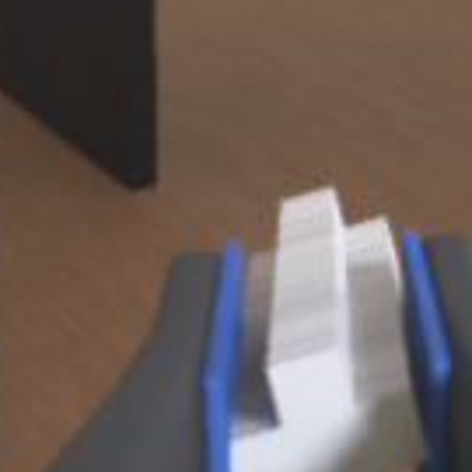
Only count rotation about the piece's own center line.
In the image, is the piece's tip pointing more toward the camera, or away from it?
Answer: Away
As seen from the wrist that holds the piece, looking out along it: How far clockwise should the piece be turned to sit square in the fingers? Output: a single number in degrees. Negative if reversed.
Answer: 12.5
